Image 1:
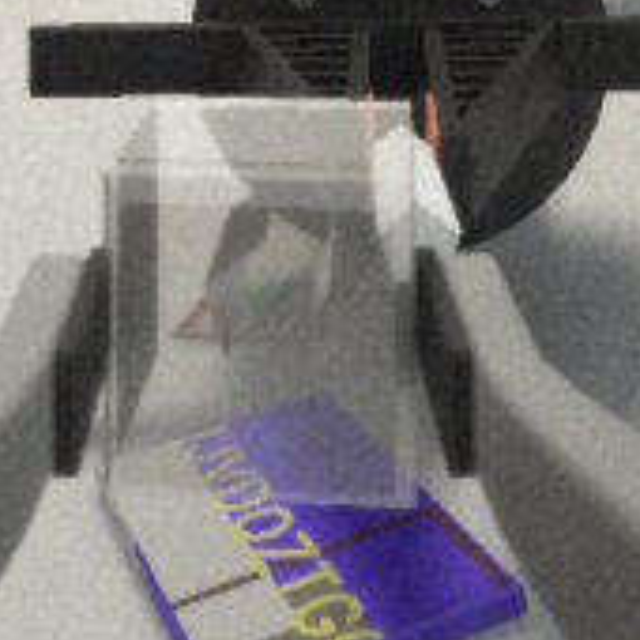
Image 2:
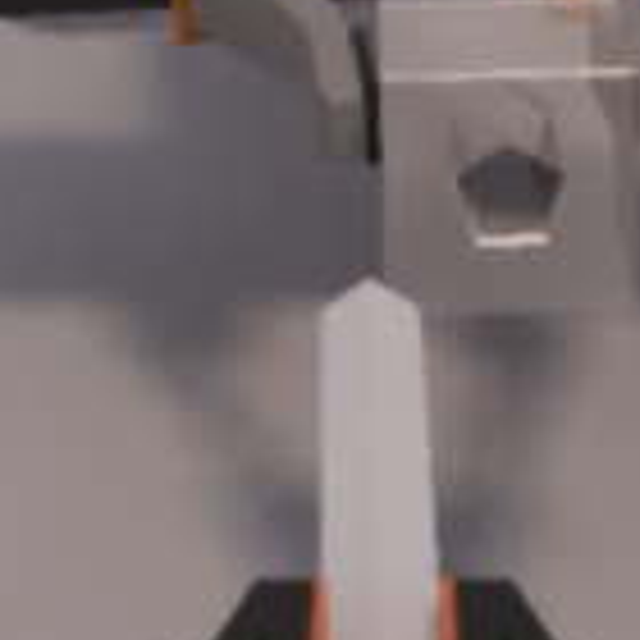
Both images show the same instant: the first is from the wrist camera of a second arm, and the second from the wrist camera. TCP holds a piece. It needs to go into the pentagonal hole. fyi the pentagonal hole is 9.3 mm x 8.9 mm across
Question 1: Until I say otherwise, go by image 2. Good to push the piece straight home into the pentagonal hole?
Not yet. Tilt the piece's tail end 8° toward the camera, pivoting on its tip. Move the piece 12 mm right and 5 mm toward the camera. Then guide it straight in.
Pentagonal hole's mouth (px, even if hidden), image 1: (283, 226)
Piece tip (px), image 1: (419, 245)
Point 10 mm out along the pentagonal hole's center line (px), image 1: (291, 189)
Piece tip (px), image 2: (370, 319)
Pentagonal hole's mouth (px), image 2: (510, 196)
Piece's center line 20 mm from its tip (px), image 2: (375, 466)
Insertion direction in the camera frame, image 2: [0.00, -0.32, 0.95]
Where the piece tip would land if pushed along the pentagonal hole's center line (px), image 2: (371, 260)
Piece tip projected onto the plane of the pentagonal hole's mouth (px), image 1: (423, 296)
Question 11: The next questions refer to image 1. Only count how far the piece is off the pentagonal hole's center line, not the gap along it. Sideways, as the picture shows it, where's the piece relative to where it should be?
Too far right
